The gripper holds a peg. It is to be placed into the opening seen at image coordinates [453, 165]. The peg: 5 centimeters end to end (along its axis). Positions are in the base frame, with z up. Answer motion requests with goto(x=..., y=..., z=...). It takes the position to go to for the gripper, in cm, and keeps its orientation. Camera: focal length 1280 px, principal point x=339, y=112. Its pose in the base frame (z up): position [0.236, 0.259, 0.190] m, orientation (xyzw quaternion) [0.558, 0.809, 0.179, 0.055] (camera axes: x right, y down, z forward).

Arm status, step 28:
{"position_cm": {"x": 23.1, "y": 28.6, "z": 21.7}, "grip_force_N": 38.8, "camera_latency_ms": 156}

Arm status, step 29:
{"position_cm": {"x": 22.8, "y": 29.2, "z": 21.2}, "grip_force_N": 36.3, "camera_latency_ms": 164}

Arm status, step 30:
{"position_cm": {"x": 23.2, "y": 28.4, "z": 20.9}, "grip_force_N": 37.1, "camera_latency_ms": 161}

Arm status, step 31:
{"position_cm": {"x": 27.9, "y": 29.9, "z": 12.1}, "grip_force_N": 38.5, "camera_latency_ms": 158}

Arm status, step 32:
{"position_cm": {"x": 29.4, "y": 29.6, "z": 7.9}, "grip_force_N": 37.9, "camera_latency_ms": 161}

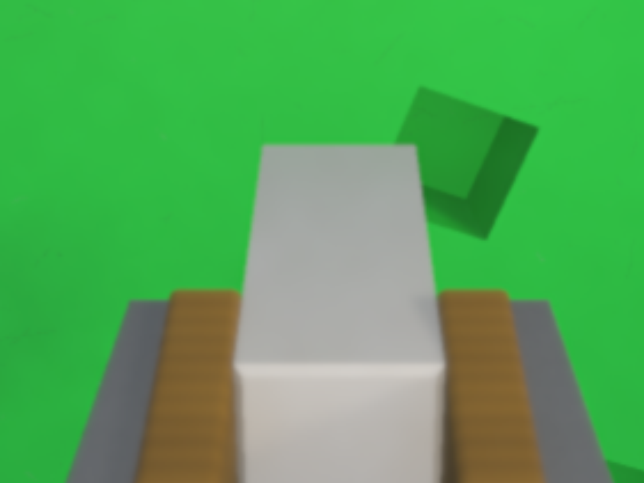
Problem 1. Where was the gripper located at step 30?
{"x": 23.2, "y": 28.4, "z": 20.9}

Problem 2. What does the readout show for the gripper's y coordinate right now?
29.6

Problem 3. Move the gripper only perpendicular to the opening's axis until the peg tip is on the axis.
goto(x=29.0, y=31.5, z=7.9)
